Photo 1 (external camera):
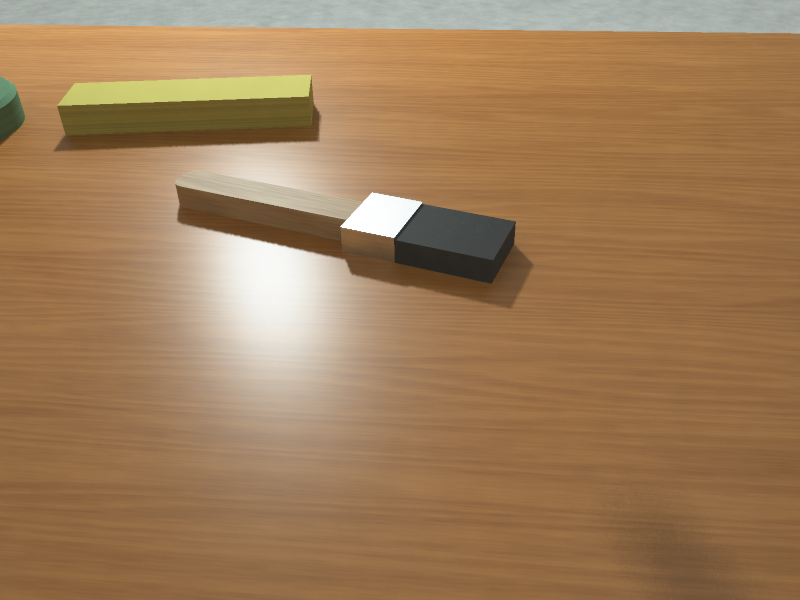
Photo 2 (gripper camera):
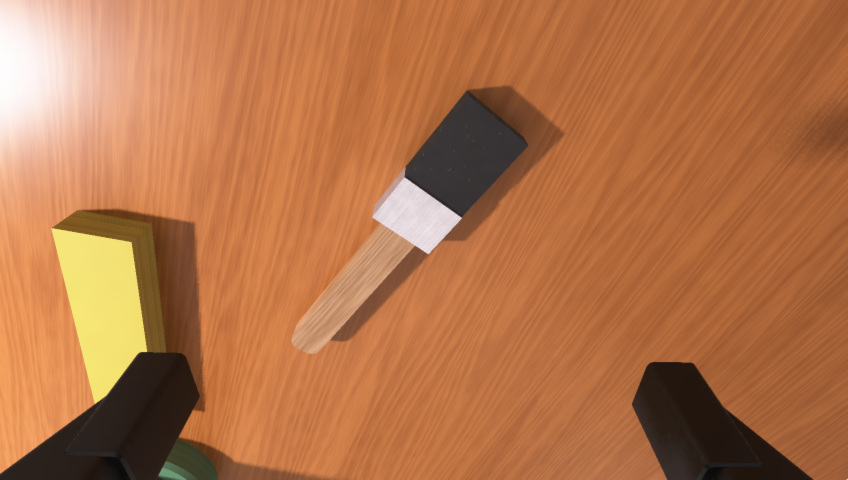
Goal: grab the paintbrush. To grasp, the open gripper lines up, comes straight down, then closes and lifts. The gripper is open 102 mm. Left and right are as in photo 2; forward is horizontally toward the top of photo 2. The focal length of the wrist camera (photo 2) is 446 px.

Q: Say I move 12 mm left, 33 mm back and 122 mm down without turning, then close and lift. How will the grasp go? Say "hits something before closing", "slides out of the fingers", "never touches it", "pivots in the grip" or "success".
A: success

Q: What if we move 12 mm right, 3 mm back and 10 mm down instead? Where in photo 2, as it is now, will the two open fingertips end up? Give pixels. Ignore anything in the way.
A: (261, 353) and (665, 361)

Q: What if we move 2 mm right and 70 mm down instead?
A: (286, 225) and (566, 231)

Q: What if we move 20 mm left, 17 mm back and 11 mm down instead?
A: (153, 389) and (531, 396)

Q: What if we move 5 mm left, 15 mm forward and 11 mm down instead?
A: (179, 294) and (613, 302)

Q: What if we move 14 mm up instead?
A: (163, 430) and (666, 439)

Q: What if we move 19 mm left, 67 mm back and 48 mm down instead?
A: (245, 399) and (499, 403)

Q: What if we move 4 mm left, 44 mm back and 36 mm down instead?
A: (262, 384) and (555, 389)
